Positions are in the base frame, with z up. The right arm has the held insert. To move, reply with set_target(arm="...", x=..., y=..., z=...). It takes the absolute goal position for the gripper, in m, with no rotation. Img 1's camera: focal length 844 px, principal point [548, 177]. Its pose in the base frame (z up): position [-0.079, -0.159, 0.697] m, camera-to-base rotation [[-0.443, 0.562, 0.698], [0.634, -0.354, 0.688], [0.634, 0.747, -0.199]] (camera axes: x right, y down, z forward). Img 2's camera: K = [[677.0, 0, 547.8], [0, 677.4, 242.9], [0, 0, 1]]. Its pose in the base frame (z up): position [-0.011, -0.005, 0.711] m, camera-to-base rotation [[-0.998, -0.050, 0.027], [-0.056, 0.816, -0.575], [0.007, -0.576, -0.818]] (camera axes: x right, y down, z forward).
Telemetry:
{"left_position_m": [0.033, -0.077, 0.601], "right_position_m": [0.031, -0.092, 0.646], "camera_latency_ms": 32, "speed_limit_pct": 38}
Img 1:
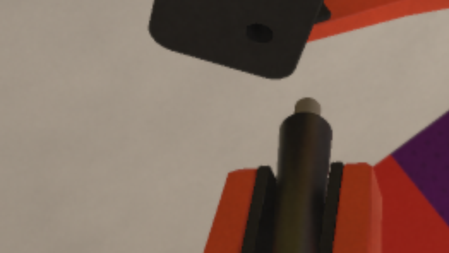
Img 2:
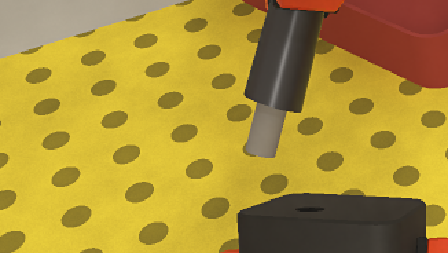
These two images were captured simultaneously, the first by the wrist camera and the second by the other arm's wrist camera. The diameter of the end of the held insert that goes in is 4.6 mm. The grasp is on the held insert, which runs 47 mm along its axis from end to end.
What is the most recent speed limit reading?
38%

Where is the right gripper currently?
[0.031, -0.092, 0.646]

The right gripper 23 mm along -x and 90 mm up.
set_target(arm="right", x=0.008, y=-0.092, z=0.736)
